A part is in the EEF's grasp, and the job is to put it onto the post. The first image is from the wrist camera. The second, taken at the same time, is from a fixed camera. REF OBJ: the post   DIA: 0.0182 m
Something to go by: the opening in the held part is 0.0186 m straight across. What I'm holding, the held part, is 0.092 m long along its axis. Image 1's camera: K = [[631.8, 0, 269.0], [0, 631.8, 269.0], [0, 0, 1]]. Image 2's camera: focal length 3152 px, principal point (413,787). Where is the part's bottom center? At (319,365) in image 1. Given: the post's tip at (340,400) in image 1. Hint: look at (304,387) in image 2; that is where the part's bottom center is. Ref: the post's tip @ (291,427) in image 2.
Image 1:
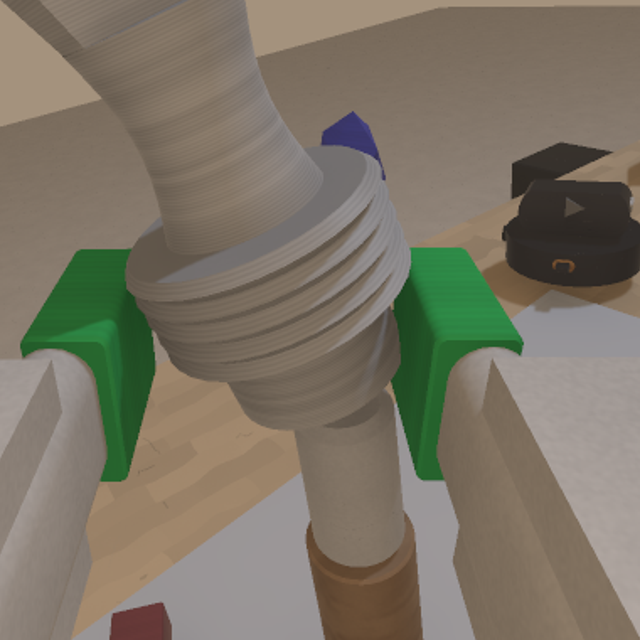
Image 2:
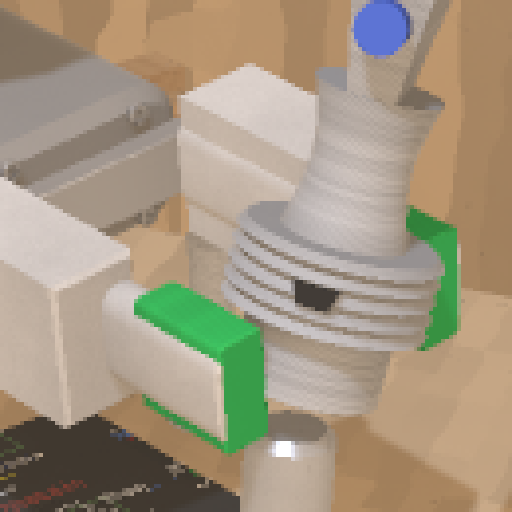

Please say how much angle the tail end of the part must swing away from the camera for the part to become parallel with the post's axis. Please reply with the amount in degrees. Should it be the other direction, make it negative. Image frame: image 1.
0
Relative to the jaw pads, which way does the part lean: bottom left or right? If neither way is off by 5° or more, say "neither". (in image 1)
Right
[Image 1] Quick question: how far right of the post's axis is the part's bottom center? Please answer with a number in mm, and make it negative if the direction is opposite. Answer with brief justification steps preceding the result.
Bottom at (319,365), post at (340,400)
Gap along the axis ≈ 8.0 mm
Pushed straight on, it lands at (324,402)
Its miss has a component of 16.5 px left
Scale that way ≈ 5.72 px/mm
Offset = 16.5 / 5.72 = 2.9 mm
Answer: -2.9
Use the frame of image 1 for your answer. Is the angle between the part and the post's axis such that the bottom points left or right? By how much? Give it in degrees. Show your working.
Bottom at (319,365)
50 mm back along its center line: (187,89)
If it were straight, that would be at (272,64)
The difference has a component of 88.0 px left
At about 7.42 px/mm, that's 88.0 / 7.42 = 11.9 mm
Its tail end leans asin(11.9 / 50) = 14° that way, so its bottom points right
Answer: Right, 14°
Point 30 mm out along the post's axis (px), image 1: (319,247)
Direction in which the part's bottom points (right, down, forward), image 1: [0.39, 0.81, 0.43]
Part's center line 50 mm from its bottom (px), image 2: (367,141)
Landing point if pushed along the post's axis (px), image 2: (302,423)
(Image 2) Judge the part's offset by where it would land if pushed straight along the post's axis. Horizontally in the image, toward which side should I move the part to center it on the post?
The left.
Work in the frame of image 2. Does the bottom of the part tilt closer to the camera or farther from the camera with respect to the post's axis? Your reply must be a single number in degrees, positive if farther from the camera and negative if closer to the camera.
-10
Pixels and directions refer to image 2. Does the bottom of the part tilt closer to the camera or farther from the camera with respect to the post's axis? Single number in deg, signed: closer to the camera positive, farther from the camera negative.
+10
